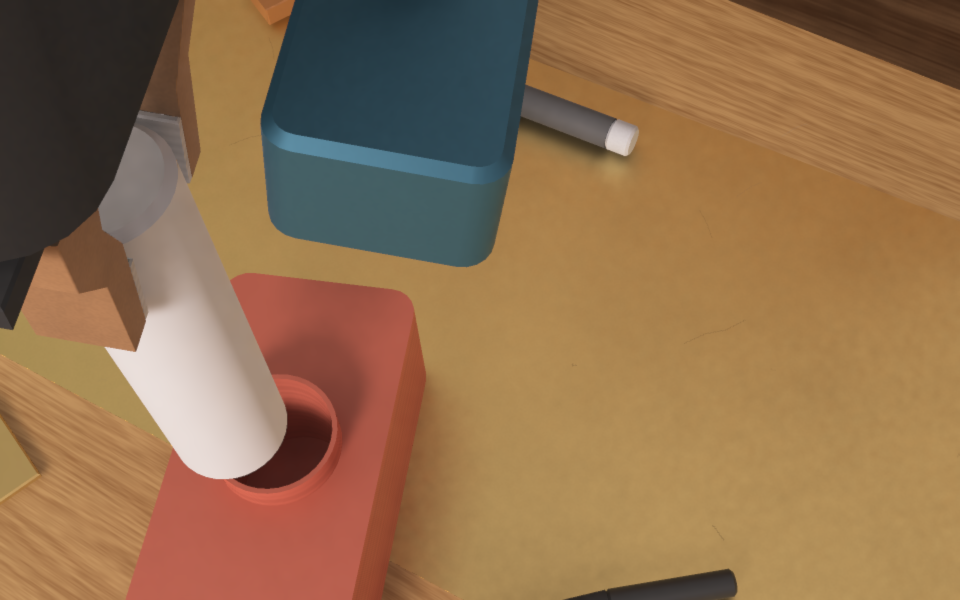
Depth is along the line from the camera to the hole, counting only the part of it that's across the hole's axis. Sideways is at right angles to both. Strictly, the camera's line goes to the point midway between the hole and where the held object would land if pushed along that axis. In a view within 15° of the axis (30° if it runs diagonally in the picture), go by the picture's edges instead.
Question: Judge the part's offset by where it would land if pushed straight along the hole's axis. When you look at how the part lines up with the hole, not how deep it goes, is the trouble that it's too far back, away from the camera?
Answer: No
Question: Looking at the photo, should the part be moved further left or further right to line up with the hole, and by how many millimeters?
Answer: Further right, 9.4 mm
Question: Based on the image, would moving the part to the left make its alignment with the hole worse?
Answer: Yes
